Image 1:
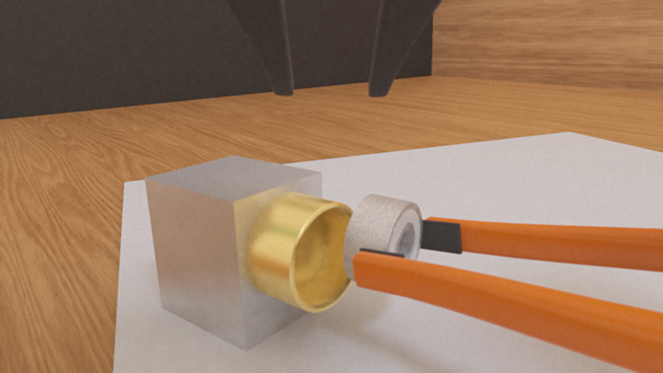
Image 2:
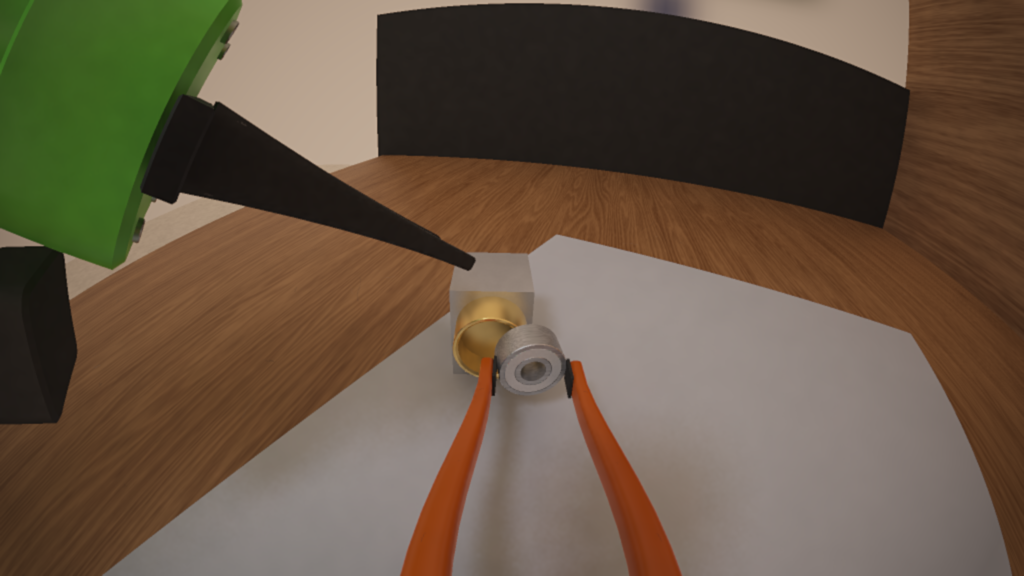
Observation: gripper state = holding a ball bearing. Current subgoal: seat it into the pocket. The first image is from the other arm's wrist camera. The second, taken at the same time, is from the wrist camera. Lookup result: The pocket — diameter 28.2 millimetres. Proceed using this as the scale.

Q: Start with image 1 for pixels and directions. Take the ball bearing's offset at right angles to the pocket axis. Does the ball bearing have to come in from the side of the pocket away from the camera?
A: Yes
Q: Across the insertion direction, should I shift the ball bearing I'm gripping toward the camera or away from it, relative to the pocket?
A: I should shift it toward the camera.
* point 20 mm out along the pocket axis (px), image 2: (490, 381)
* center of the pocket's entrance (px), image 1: (329, 257)
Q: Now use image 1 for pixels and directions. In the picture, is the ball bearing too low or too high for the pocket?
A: It's too high in the picture.
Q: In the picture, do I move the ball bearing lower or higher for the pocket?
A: Move it lower in the picture.
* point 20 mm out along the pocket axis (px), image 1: (387, 276)
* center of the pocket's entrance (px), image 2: (490, 350)
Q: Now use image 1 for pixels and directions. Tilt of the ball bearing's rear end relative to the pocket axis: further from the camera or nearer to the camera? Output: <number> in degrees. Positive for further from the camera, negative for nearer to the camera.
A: +8
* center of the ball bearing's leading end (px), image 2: (526, 350)
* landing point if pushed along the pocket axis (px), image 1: (360, 236)
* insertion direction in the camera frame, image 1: [-0.77, -0.16, 0.61]
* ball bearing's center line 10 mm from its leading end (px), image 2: (531, 366)
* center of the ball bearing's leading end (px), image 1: (365, 237)
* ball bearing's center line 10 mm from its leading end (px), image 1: (395, 245)
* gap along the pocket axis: 2.1 mm
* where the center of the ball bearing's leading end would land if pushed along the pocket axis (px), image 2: (526, 347)
